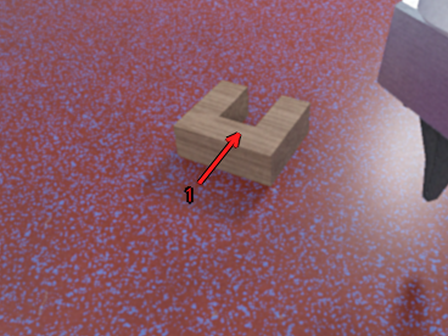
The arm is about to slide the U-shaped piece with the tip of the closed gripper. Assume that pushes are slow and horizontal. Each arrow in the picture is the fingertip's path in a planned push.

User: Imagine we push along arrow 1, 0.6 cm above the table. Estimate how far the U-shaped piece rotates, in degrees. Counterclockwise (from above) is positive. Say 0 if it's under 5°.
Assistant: -17
